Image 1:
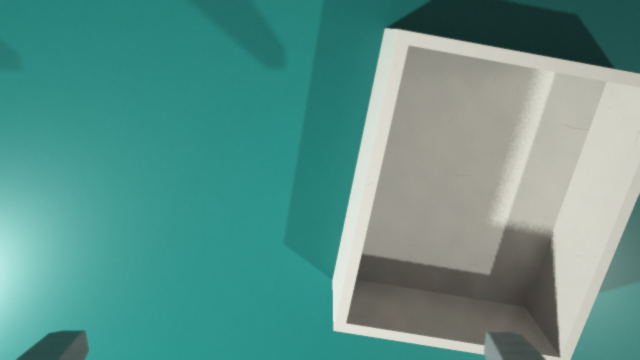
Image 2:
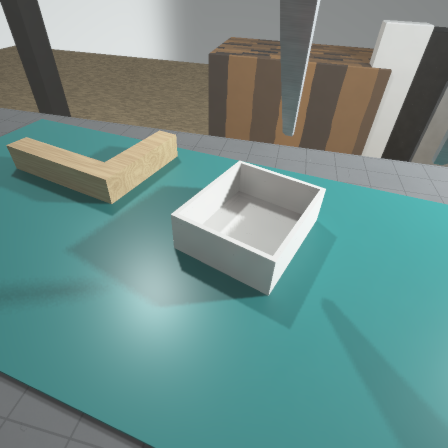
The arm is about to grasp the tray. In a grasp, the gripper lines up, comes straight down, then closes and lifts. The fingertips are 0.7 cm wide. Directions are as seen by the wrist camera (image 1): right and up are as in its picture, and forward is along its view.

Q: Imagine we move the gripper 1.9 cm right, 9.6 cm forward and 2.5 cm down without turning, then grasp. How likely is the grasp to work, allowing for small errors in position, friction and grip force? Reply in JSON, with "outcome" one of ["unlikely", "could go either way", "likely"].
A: {"outcome": "unlikely"}
